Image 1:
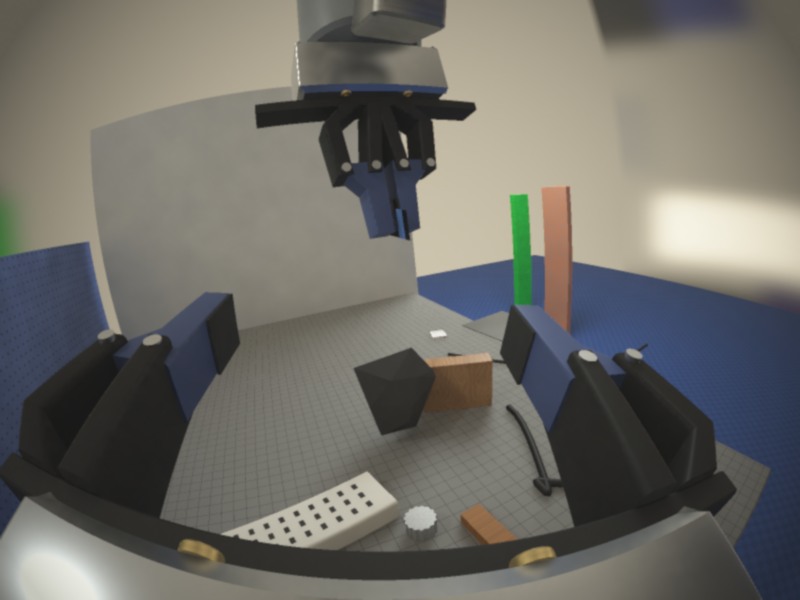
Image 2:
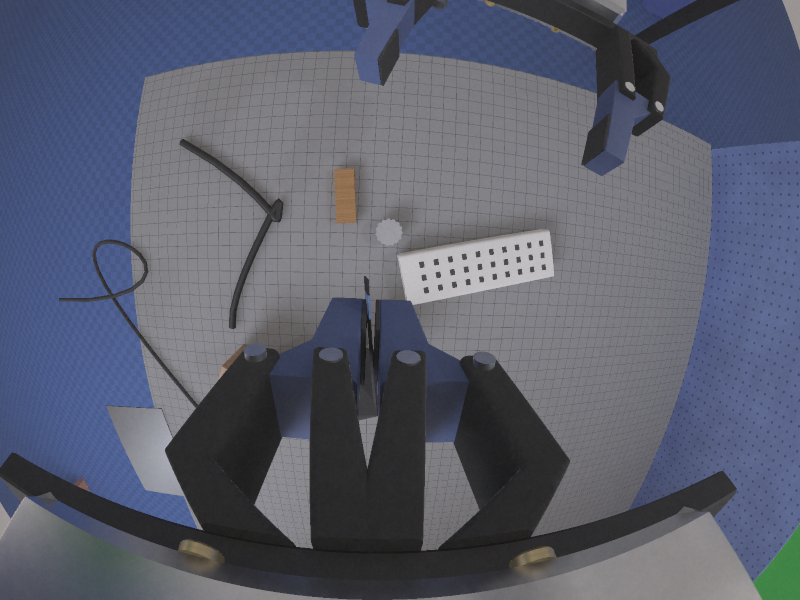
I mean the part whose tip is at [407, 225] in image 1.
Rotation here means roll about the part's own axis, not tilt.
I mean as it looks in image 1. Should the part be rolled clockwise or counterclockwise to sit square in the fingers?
clockwise
